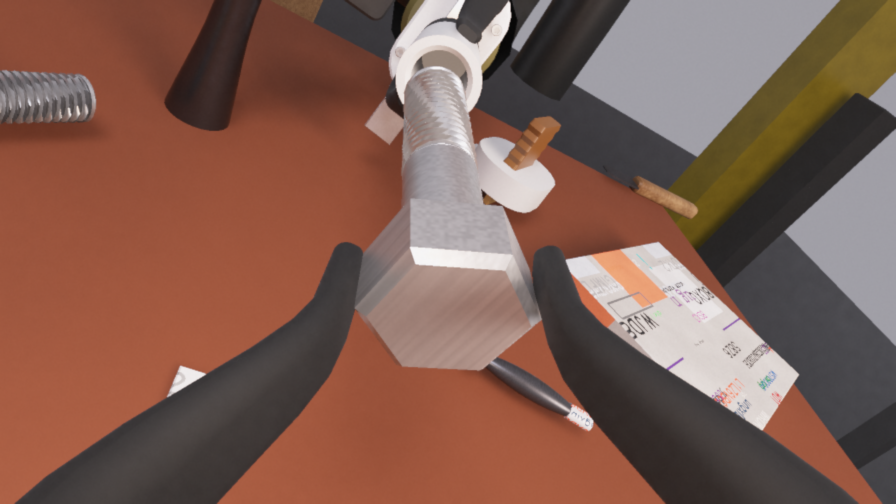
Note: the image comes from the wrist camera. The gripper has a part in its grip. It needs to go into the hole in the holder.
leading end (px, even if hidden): [434, 94]
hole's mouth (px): [438, 81]
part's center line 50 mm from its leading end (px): [442, 205]
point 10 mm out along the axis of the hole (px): [437, 87]
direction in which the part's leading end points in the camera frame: [-0.05, -0.63, 0.77]
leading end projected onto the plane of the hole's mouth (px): [438, 80]
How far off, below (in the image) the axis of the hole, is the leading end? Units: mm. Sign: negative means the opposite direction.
-0.1
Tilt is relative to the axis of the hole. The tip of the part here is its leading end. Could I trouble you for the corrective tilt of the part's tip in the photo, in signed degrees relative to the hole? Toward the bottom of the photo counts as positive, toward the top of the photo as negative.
+13°
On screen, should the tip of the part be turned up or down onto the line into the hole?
down
